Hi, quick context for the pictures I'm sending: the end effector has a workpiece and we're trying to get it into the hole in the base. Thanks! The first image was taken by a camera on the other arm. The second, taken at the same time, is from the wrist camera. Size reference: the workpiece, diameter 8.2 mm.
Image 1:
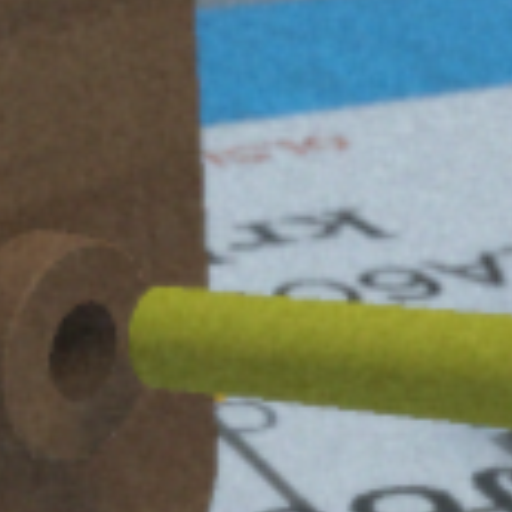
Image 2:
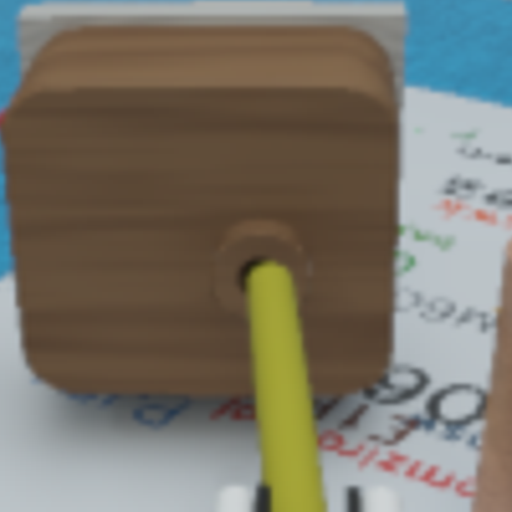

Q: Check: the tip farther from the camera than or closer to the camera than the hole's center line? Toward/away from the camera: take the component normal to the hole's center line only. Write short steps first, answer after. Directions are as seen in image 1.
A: Image 1: tip at (159, 336), hole at (83, 351)
Image 2: tip at (270, 285), hole at (260, 278)
Let g be the gap along the axis, d the offset away from image 1's camera, and s the offset downward in image 1
s ≈ -2.6 mm
In image 1 it looks 5.6 mm out along the axis: 0.77 g + 0.64 d + 0.01 s = 5.6
In image 2 it looks 1.9 mm across the axis (right is positive): 0.93 d - 0.37 s = 1.9
Solving: g = 6.5 mm, d = 1.0 mm
=> farther
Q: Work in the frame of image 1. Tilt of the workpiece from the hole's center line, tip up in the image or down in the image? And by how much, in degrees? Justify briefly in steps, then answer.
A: Tip at (159, 336)
20 mm back along its center line: (373, 358)
If it were straight, that would be at (365, 386)
The difference has a component of 29.2 px up in the image
At about 13.34 px/mm, that's 29.2 / 13.34 = 2.2 mm
Its tail end leans asin(2.2 / 20) = 6° that way, so its tip points down in the image
=> down, 6 degrees
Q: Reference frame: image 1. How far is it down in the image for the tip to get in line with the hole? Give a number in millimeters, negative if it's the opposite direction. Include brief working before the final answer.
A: Tip at (159, 336), hole at (83, 351)
Gap along the axis ≈ 6.5 mm
Pushed straight in, it lands at (98, 322)
Its miss has a component of 31.6 px up in the image
Scale that way ≈ 12.1 px/mm
Offset = 31.6 / 12.1 = 2.6 mm
=> 2.6
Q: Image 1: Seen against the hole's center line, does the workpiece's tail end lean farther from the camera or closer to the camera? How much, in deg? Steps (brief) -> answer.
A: If it were straight, the workpiece would be seen about 52° from end-on
It's seen about 54° from end-on
Its tail end leans 54 - 52 = 2° farther from the camera, so its tip points closer to the camera
=> farther, 2 degrees
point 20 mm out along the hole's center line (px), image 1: (280, 400)
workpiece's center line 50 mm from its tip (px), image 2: (284, 411)
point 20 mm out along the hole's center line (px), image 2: (256, 330)
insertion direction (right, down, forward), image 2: [0.00, -0.53, 0.85]
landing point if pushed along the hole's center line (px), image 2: (271, 269)
